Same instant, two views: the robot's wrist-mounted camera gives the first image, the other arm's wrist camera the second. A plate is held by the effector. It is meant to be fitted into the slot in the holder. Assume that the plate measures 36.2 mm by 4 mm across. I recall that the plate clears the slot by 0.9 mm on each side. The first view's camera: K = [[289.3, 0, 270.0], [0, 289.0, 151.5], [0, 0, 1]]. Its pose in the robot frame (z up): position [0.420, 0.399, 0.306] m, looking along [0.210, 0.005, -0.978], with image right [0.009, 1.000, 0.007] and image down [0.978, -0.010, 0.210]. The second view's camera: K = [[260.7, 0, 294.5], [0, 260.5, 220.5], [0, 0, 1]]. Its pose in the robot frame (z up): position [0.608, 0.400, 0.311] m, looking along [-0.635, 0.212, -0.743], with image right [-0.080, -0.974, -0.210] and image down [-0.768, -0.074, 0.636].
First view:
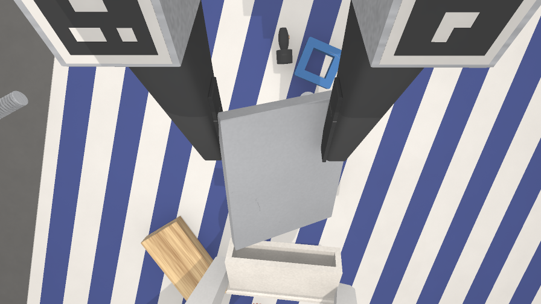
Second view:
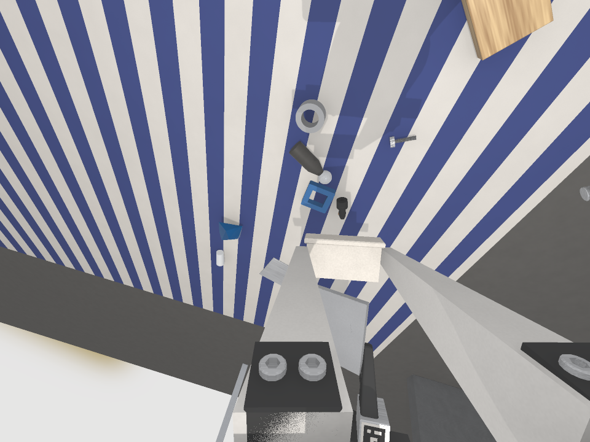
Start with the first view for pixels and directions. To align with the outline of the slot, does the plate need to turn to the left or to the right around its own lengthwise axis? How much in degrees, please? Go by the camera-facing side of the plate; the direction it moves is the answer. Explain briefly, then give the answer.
Across its leading end, its midline runs from (233, 246) to (328, 213)
Matched to the slot, that would run from (232, 224) to (336, 233)
So it's rolled about 28° to the right
=> 28° left
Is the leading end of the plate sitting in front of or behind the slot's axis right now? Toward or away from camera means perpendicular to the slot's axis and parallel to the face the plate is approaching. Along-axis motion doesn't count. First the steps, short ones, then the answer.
The first view: leading end at (283, 228), slot at (283, 254)
The second view: leading end at (339, 293), slot at (340, 276)
Let g be the gap along the axis, d the offset away from the first view's camera, and s the offset to the right in the first view
s ≈ -0.4 mm
In the first view it looks 8.5 mm out along the axis: 0.49 g + 0.87 d = 8.5
In the second view it looks 10.9 mm out along the axis: 0.92 g - 0.39 d + 0.02 s = 10.9
Solving: g = 12.9 mm, d = 2.5 mm
=> behind
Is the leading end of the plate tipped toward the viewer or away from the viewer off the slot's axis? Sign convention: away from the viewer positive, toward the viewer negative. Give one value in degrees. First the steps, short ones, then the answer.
Leading end at (283, 228)
30 mm back along its center line: (287, 163)
If it were straight, that would be at (286, 166)
The difference has a component of 2.9 px away from the viewer
At about 2.43 px/mm, that's 2.9 / 2.43 = 1.2 mm
Its back end leans asin(1.2 / 30) = 2° that way, so its leading end points toward the viewer
=> -2
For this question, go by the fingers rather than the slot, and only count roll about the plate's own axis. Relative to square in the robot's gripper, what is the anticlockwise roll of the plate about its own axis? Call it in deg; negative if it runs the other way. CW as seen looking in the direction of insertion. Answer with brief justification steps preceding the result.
Across its leading end, its midline runs from (233, 246) to (328, 213)
Square in the fingers, that would run from (232, 227) to (335, 229)
So it's rolled about 24° anticlockwise
=> 24
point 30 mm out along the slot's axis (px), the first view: (286, 203)
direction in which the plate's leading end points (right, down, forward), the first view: [-0.01, 0.78, 0.62]
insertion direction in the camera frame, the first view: [0.00, 0.76, 0.65]
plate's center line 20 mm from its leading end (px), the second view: (337, 321)
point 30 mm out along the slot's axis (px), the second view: (337, 320)
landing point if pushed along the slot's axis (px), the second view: (341, 274)
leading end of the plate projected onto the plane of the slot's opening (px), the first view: (282, 248)
